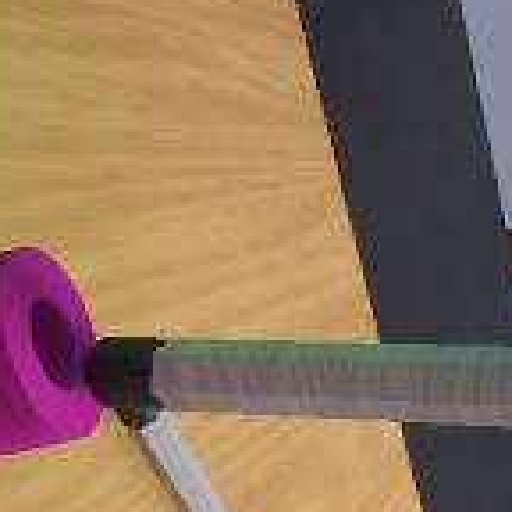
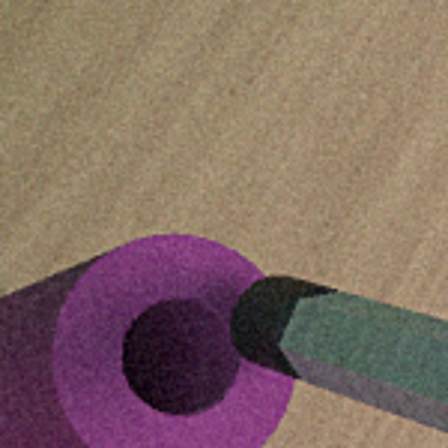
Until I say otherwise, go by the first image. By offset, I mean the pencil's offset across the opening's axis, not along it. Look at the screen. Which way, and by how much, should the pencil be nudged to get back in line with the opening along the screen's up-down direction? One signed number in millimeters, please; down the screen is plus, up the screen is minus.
-4 mm
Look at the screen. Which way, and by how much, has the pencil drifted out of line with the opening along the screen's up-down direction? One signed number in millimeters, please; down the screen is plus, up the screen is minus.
+4 mm
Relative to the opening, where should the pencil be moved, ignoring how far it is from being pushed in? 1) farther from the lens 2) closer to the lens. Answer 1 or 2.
2
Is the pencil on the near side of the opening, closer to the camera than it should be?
No
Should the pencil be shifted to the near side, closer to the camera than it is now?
Yes
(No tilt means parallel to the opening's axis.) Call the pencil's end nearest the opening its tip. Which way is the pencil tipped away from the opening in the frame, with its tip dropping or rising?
rising
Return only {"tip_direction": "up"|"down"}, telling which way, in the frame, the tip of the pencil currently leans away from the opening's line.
{"tip_direction": "up"}
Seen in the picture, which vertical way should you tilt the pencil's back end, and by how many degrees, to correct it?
Up, 11.8°
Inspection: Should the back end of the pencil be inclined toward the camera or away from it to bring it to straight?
The back end should be inclined 14.3° away from the camera.
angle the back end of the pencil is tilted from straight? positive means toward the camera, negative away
+14.3°
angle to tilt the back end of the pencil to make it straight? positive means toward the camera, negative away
-14.3°
